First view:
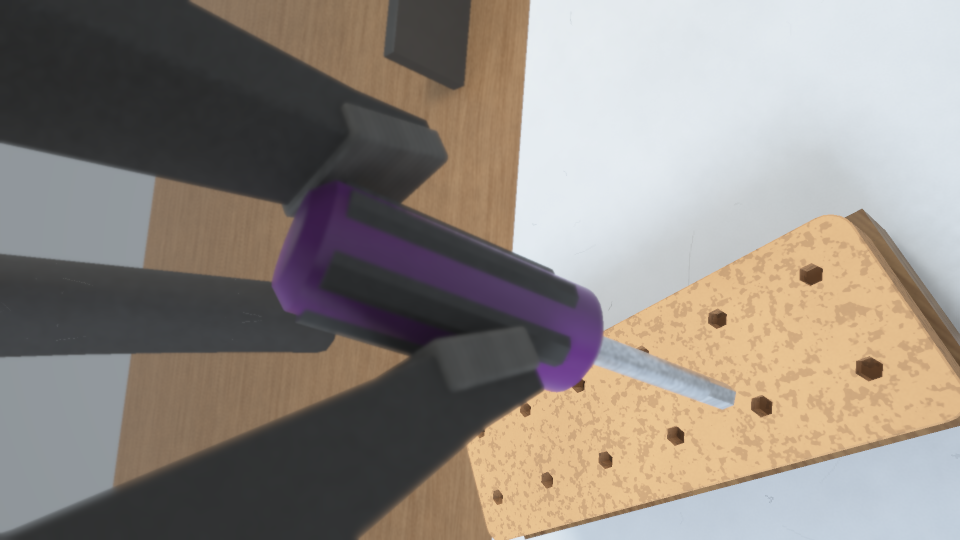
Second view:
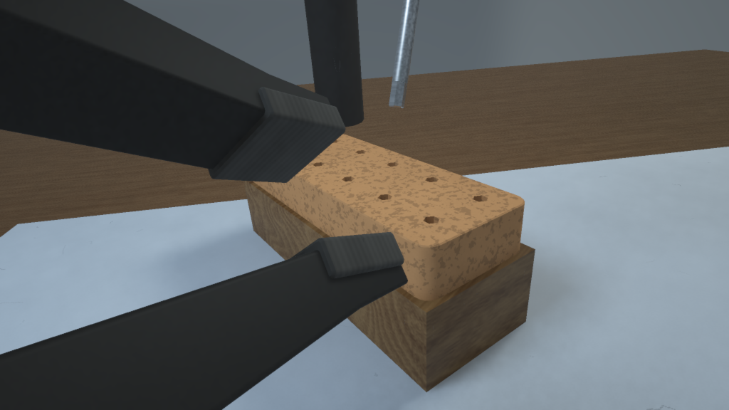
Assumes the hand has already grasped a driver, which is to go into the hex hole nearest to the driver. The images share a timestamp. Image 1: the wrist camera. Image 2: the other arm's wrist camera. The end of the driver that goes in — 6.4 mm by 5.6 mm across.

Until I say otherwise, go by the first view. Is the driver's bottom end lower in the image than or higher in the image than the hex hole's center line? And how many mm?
3.7 mm higher
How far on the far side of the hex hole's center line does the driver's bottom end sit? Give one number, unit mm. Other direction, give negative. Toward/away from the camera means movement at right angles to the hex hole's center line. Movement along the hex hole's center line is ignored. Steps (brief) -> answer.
The first view: tip at [725, 397], hex hole at [761, 406]
The second view: tip at [396, 107], hex hole at [385, 197]
Let g be the gap along the axis, d the offset away from the first view's camera, and s the offset downward in the first view
s ≈ -3.7 mm
In the first view it looks 7.0 mm out along the axis: 0.32 g + 0.95 d + 0.03 s = 7.0
In the second view it looks 36.7 mm out along the axis: 0.91 g + 0.38 d - 0.19 s = 36.7
Solving: g = 42.4 mm, d = -6.8 mm
=> -6.8
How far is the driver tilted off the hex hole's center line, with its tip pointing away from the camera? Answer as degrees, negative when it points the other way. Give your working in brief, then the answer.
Tip at [725, 397]
50 mm back along its center line: [572, 340]
If it were straight, that would be at [617, 410]
The difference has a component of 39.5 px further from the camera
At about 4.36 px/mm, that's 39.5 / 4.36 = 9.1 mm
Its rear end leans asin(9.1 / 50) = 10° that way, so its tip points nearer to the camera
=> -10
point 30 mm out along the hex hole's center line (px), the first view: [723, 412]
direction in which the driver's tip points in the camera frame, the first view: [0.84, 0.34, 0.43]
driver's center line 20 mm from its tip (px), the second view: [403, 57]
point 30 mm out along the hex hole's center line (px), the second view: [382, 134]
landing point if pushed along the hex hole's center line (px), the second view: [399, 200]
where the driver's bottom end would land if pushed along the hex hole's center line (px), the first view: [780, 390]
